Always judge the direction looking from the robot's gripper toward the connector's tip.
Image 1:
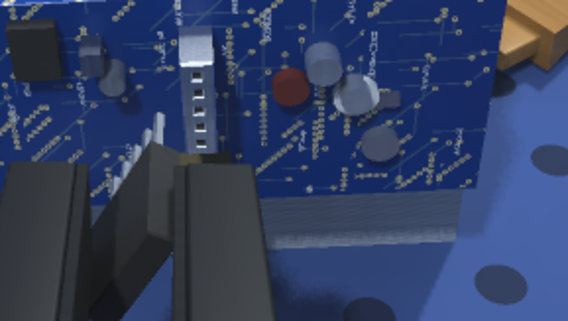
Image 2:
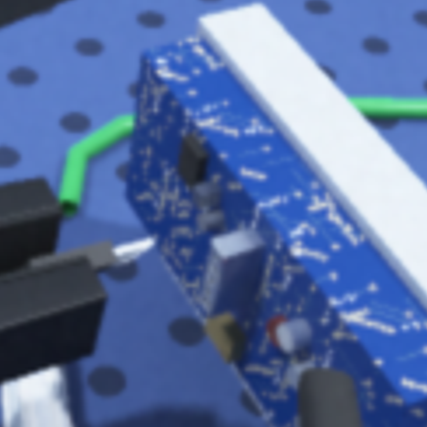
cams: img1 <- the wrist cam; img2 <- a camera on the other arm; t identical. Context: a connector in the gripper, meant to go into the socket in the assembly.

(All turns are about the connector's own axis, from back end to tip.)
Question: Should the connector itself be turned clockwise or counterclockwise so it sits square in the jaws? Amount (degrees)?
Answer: 27° counterclockwise

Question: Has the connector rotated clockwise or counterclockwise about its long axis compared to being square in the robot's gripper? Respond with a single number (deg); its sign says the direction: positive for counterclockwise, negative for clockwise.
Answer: -27
